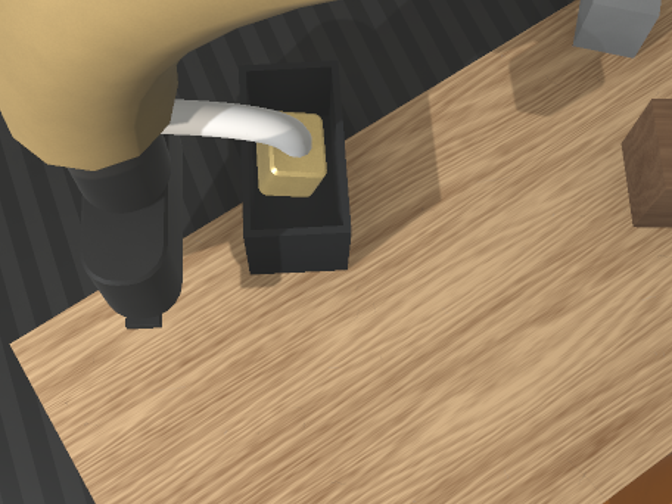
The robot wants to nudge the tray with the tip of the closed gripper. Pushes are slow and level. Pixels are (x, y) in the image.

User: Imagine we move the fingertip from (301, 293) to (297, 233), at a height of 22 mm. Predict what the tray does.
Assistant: It slides along with almost no turn.

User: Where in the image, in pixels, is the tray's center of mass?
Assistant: (293, 172)

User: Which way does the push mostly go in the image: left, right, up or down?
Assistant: up
